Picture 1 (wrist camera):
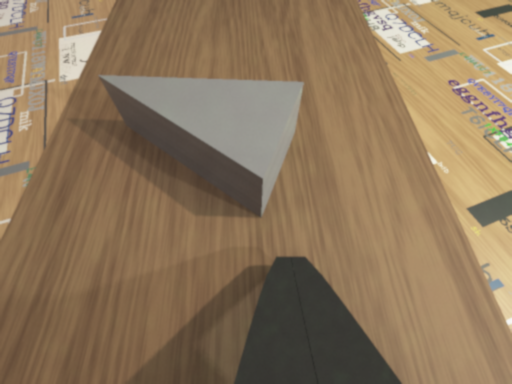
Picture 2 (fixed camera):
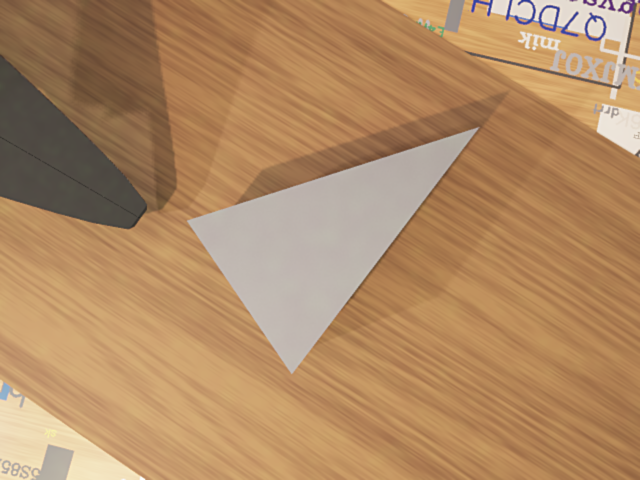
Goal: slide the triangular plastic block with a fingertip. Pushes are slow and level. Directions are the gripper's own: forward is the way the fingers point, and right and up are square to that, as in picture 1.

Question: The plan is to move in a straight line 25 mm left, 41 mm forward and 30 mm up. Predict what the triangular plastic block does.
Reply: It slides along with almost no turn.

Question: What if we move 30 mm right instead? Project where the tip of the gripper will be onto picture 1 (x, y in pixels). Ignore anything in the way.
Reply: (349, 262)

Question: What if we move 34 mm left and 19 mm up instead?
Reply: (221, 229)
